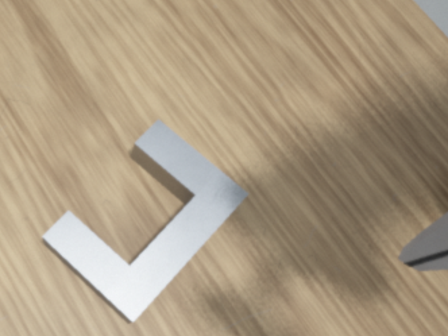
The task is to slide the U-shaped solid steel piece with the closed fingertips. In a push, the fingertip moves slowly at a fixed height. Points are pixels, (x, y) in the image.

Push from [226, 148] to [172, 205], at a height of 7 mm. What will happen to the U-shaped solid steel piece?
It slides along with almost no turn.
